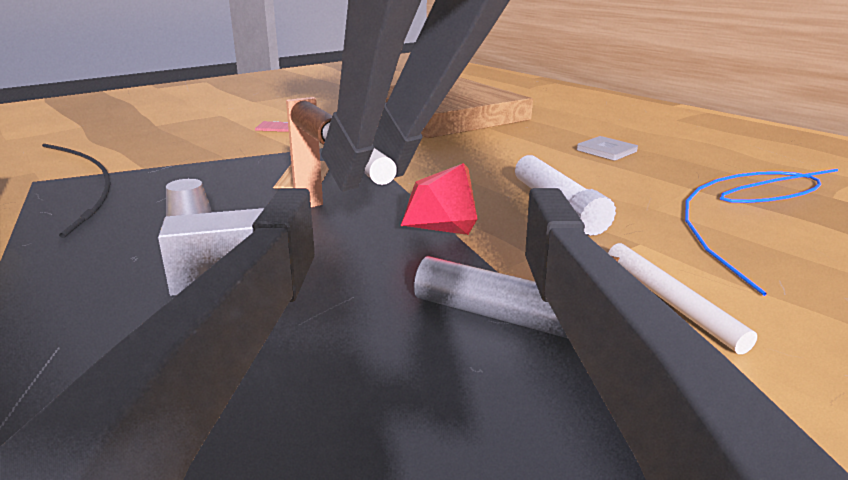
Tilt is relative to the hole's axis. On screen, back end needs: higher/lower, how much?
Lower, 5°
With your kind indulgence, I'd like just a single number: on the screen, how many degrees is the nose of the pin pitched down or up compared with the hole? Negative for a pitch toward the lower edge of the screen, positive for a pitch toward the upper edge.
-5°
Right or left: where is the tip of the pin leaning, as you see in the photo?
right
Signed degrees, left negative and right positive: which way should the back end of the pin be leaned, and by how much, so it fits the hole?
+8°
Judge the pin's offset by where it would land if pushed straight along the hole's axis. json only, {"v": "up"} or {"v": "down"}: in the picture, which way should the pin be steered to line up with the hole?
{"v": "down"}
